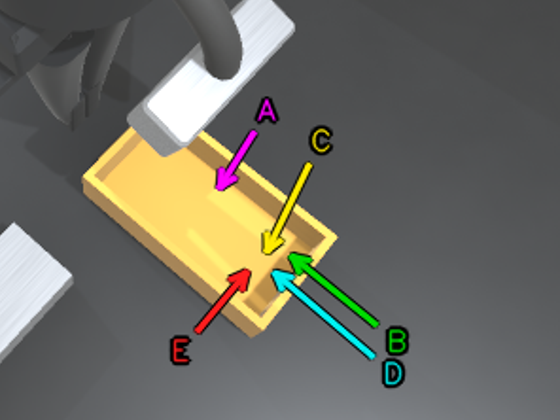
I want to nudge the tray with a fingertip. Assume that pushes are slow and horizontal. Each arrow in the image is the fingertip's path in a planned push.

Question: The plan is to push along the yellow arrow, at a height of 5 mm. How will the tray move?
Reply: It slides, and turns clockwise by about 30° (seen from above).
